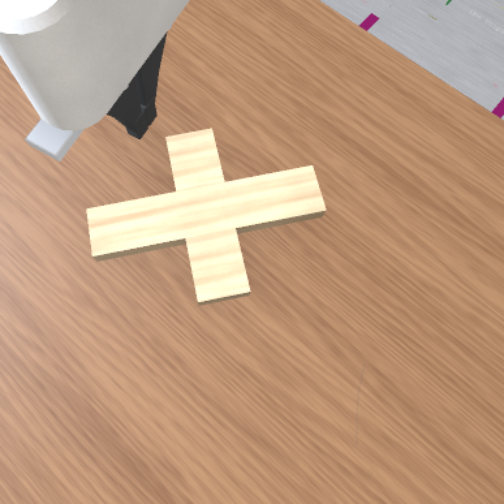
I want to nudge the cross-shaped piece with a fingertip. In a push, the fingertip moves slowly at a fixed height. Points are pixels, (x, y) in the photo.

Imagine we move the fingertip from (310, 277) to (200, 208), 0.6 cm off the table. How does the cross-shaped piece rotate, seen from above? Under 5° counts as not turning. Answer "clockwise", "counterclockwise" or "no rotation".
no rotation

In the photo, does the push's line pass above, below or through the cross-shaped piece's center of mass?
Through it

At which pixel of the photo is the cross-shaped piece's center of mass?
(205, 213)
